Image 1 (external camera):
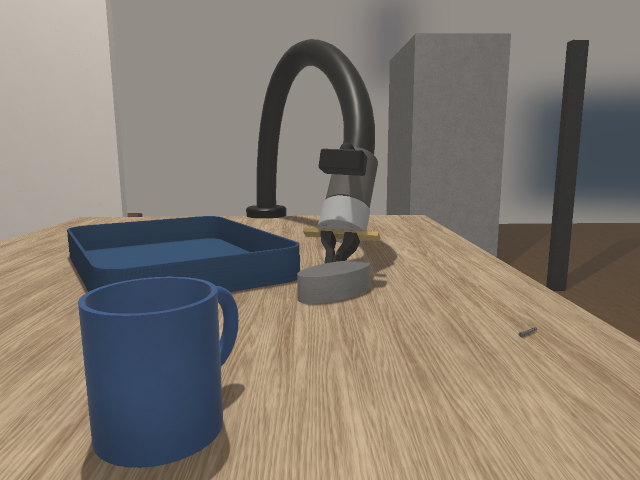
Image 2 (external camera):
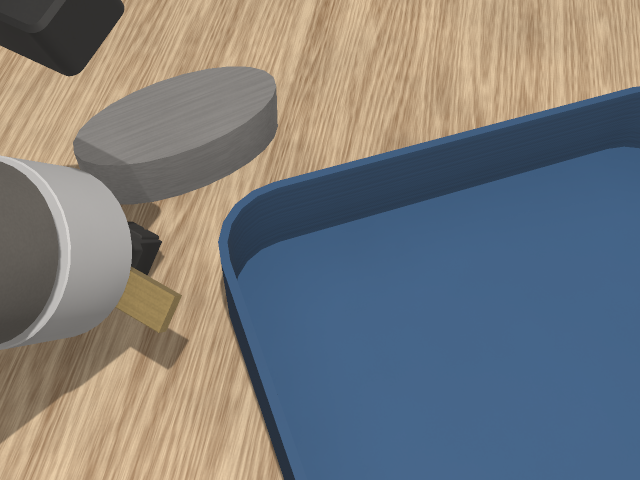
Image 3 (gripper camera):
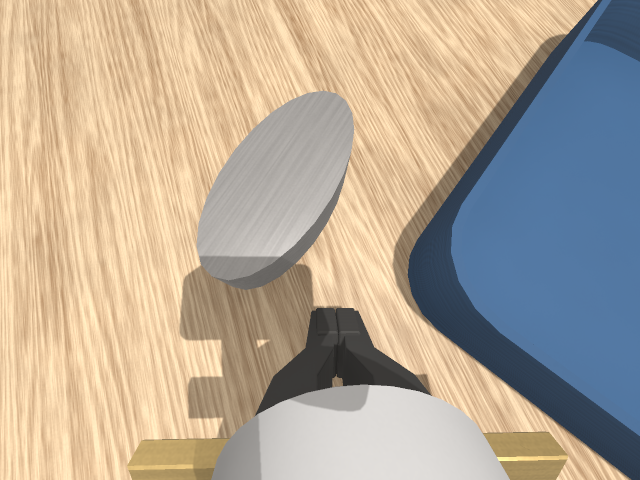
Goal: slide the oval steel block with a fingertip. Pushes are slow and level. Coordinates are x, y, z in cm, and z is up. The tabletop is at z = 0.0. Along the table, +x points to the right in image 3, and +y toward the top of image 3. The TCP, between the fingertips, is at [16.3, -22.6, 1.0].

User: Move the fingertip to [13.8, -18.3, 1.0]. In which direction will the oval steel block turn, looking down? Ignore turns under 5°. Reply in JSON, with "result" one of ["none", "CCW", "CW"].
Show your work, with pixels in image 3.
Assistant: The push goes from [334, 329] to [276, 228].
In image 3, it goes mostly up.
The center of mass is at [285, 189].
The push's line passes left of the center of mass.
Pushing up, left of the center of mass, turns it clockwise.
Answer: {"result": "CW"}
